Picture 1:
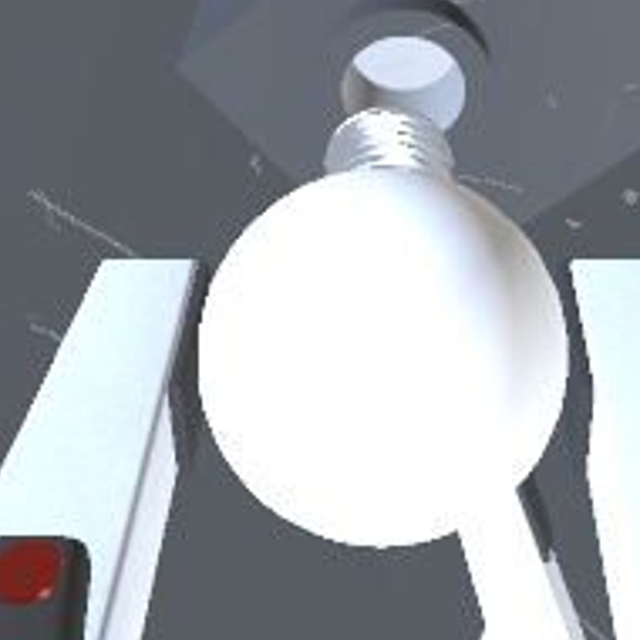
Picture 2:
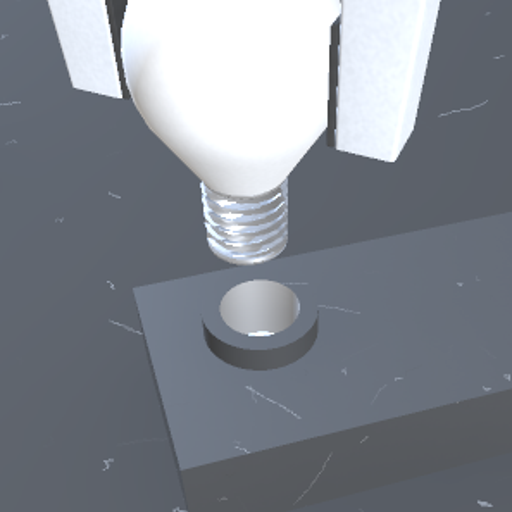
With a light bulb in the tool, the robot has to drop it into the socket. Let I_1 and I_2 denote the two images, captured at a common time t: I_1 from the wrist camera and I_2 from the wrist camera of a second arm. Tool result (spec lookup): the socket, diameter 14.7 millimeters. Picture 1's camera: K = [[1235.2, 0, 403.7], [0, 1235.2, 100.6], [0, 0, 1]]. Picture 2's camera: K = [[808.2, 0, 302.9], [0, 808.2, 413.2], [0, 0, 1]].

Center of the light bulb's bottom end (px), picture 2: (247, 240)
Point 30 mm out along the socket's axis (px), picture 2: (252, 166)
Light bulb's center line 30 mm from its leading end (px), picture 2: (237, 70)
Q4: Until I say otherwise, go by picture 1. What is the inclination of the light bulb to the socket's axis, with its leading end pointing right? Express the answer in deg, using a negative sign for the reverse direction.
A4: 0
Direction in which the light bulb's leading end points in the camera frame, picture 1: [0.00, -0.47, 0.88]
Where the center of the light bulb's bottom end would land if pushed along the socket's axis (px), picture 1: (390, 92)
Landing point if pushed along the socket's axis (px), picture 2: (251, 305)
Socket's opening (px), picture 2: (259, 307)
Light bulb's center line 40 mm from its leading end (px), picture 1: (381, 414)
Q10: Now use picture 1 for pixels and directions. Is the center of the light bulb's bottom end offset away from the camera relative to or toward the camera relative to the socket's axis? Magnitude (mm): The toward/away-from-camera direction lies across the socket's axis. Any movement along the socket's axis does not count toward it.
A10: Away, 0.1 mm
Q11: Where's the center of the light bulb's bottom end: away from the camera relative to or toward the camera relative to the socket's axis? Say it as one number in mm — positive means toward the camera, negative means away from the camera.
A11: -0.1
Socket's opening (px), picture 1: (403, 91)
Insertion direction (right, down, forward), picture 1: [0.00, -0.48, 0.88]
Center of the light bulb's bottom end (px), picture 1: (388, 158)
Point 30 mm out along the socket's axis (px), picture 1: (403, 237)
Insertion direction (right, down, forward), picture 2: [-0.01, 0.63, 0.78]
